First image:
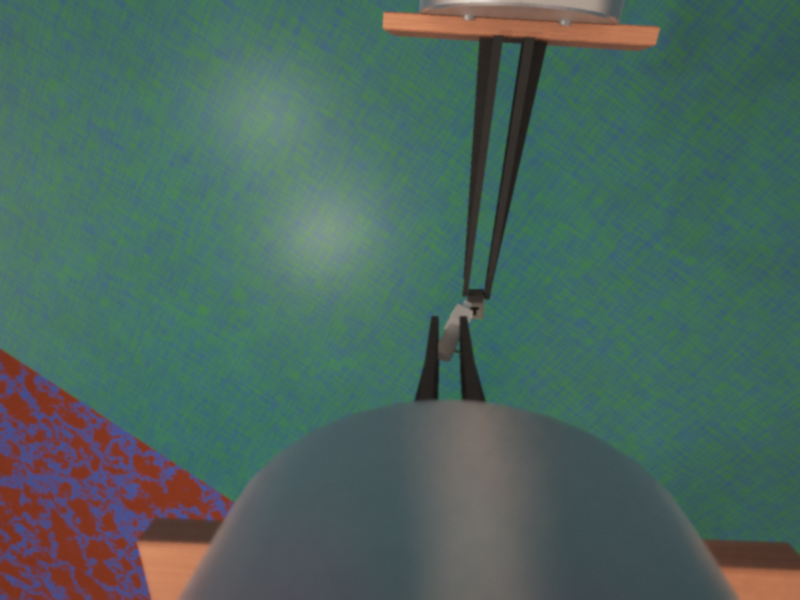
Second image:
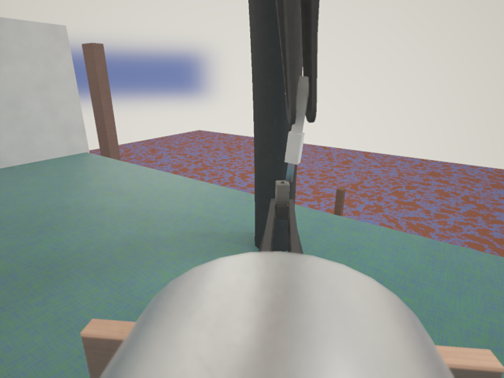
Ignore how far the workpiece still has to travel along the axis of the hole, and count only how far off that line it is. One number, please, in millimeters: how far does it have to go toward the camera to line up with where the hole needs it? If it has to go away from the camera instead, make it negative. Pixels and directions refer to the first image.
-3 mm

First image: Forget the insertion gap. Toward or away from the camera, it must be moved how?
Away from the camera

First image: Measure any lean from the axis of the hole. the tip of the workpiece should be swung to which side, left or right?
left

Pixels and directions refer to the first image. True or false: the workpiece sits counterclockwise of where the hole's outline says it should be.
False.

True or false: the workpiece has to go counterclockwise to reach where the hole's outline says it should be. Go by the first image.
True.

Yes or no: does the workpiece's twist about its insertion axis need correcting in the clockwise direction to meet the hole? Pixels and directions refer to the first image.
No

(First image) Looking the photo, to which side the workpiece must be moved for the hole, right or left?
Right

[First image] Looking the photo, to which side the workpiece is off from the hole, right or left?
Left
